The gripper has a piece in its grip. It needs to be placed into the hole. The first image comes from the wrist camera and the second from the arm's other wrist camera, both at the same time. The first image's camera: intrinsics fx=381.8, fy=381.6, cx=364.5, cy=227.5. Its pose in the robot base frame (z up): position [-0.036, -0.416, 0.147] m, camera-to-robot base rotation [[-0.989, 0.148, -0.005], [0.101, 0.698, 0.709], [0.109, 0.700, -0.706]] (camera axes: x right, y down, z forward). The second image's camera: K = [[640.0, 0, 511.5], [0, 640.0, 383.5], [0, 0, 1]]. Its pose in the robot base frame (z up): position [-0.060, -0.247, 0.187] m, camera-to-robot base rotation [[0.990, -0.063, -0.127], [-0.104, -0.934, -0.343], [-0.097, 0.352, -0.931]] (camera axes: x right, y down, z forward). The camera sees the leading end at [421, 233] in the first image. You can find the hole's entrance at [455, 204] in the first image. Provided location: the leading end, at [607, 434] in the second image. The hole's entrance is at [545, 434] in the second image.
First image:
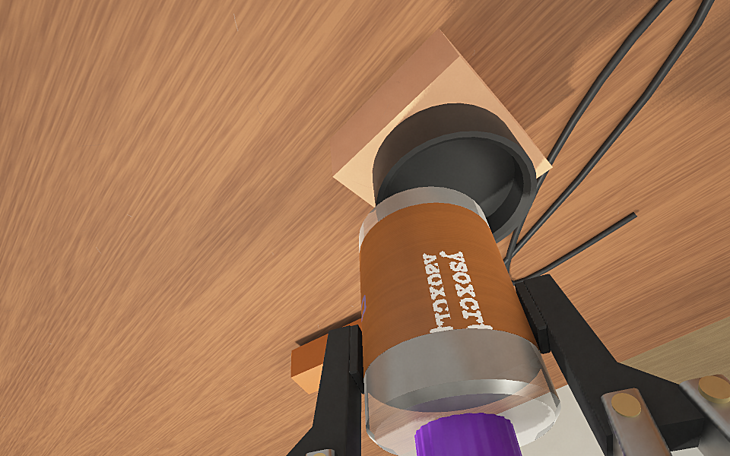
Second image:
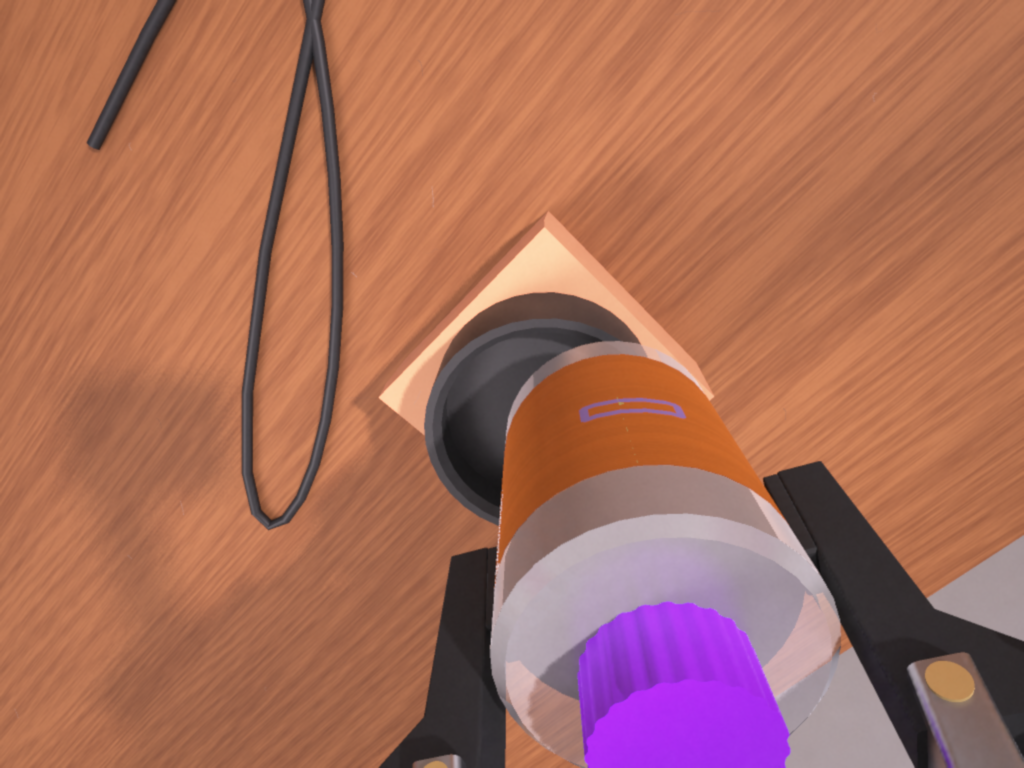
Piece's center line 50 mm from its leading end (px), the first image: [447, 359]
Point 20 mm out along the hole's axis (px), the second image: [546, 478]
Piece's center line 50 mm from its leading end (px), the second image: [642, 577]
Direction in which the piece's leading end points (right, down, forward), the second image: [0.03, -0.38, 0.92]
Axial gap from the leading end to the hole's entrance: 9.9 mm
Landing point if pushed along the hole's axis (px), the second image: [603, 414]
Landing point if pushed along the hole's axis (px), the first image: [417, 216]
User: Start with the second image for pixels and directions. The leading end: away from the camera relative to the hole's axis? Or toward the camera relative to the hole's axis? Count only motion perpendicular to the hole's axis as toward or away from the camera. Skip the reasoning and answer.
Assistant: Toward
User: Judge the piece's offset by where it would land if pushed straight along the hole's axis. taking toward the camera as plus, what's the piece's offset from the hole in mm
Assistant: +3.9 mm
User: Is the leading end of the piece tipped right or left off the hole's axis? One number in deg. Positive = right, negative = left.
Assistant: -1
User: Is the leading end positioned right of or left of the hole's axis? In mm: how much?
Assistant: Right, 14.8 mm
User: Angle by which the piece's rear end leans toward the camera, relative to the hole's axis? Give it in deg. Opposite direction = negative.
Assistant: 1
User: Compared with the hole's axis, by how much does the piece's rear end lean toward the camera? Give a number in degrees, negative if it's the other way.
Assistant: 1
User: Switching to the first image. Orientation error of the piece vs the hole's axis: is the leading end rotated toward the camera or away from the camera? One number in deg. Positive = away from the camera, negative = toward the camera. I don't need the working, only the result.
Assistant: -1
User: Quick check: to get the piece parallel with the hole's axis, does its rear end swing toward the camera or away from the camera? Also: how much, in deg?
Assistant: Toward, 1 degree
